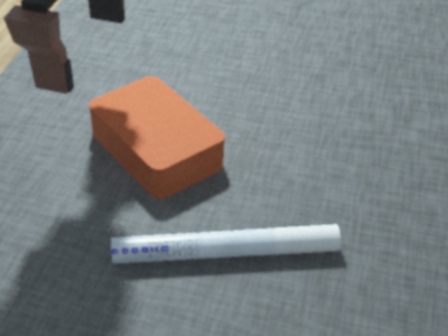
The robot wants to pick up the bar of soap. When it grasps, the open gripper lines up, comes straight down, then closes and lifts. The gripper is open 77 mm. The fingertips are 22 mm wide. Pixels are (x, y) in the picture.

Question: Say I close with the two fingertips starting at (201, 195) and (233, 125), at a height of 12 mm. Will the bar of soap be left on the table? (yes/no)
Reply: yes
